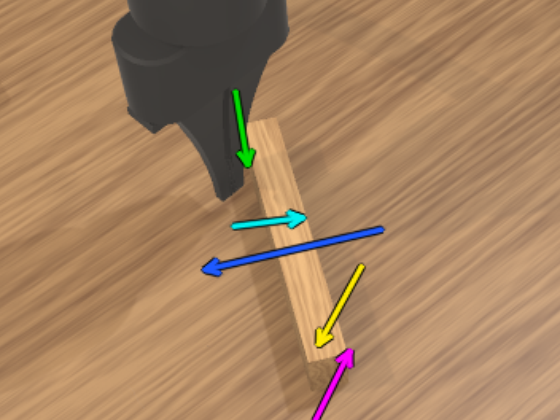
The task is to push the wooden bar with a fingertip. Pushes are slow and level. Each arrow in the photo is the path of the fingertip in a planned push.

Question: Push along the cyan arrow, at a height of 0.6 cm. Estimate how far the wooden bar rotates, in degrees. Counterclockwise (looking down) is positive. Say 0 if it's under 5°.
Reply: -21

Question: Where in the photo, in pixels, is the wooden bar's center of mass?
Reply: (292, 248)

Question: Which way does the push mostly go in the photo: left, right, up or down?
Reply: right

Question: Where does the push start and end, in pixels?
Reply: From (234, 226) to (302, 217)
